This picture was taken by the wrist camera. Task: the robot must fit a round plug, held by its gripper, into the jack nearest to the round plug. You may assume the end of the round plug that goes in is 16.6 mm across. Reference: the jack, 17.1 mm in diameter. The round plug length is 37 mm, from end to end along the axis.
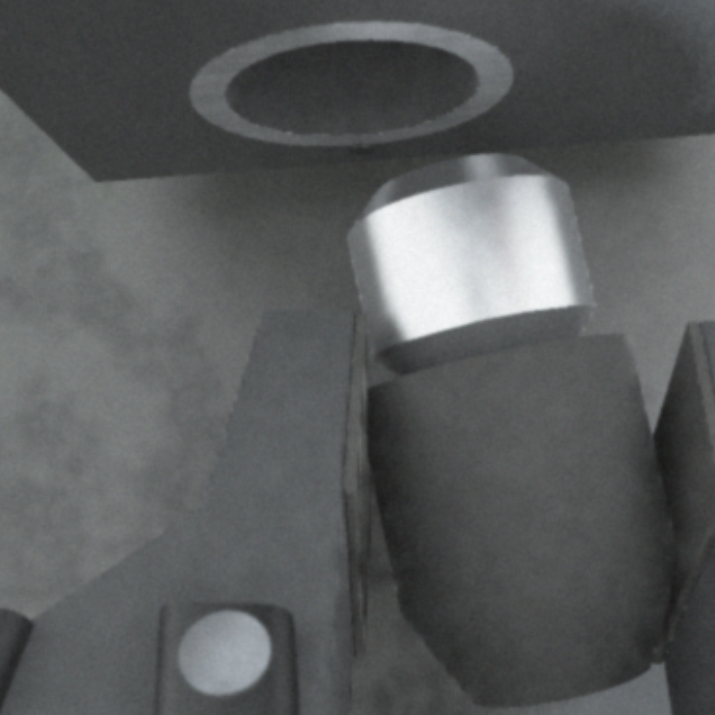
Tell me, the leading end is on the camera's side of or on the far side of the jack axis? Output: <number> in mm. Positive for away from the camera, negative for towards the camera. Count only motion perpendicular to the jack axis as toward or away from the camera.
6.7
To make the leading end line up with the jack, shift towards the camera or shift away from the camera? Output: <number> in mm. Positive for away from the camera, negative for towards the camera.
-6.7
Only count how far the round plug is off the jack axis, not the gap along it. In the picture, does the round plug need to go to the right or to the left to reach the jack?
It needs to go to the left.
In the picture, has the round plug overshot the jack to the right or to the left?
It has overshot to the right.
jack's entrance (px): [353, 92]
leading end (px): [450, 183]
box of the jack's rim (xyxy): [224, 38, 479, 135]
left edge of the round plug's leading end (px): [373, 199]
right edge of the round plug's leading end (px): [527, 166]
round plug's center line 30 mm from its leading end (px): [538, 585]
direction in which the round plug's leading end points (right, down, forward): [-0.21, -0.98, 0.06]
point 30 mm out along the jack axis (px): [389, 538]
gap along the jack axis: 4.8 mm
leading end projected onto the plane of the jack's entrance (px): [445, 119]
